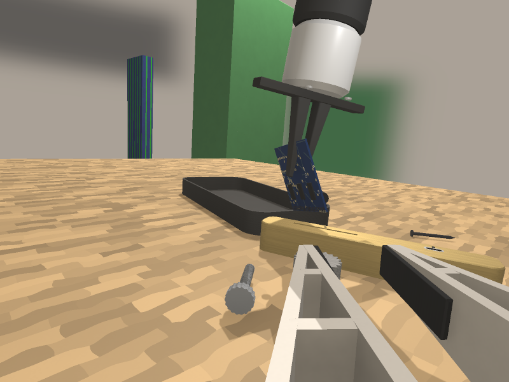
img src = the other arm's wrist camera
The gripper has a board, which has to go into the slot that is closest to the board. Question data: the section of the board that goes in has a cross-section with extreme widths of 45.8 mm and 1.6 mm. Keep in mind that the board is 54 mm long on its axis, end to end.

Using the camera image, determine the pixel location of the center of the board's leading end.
[309, 211]

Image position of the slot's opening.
[324, 228]

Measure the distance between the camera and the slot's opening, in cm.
23.4 cm

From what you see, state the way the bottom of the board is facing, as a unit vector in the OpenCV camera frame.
[0.30, 0.95, 0.11]

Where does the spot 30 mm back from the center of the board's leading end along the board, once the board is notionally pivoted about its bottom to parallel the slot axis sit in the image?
[313, 172]

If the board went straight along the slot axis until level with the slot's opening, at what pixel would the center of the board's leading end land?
[308, 221]

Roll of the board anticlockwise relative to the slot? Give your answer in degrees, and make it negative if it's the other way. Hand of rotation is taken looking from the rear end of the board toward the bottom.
-39

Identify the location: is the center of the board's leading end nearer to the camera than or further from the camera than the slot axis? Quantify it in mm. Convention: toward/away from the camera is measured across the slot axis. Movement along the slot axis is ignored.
Hard to tell from this view: somewhere between 6.0 mm further and 17.0 mm further. I'd look again from closer, or from another side.

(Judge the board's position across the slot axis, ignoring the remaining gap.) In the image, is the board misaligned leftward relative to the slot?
Yes
